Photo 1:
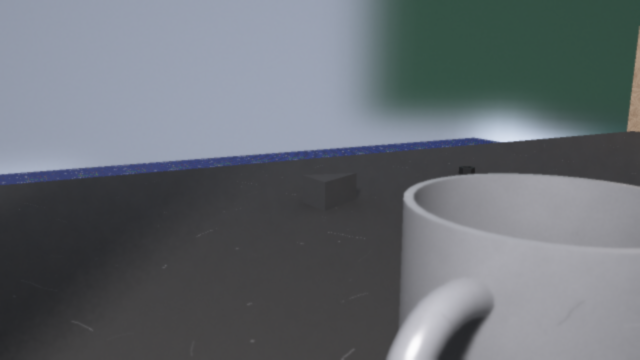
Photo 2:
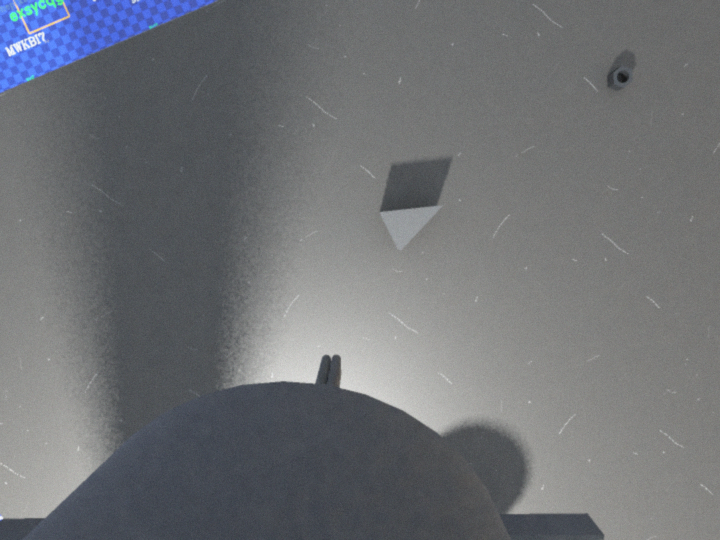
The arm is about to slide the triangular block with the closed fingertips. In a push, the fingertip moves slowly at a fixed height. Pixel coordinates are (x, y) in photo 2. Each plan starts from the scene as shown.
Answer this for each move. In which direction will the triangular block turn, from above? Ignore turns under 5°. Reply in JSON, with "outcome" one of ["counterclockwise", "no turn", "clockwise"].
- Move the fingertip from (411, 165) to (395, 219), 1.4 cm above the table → {"outcome": "counterclockwise"}
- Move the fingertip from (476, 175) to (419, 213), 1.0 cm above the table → {"outcome": "clockwise"}
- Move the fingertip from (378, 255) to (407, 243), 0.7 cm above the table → {"outcome": "counterclockwise"}
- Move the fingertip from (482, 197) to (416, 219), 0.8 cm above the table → {"outcome": "counterclockwise"}
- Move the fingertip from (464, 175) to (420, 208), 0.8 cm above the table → {"outcome": "clockwise"}
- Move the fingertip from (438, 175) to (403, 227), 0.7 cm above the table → {"outcome": "clockwise"}
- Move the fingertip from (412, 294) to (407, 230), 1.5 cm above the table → {"outcome": "clockwise"}
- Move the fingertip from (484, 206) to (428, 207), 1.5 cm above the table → {"outcome": "counterclockwise"}
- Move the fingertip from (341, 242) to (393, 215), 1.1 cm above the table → {"outcome": "clockwise"}
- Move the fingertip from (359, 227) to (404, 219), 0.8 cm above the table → {"outcome": "clockwise"}
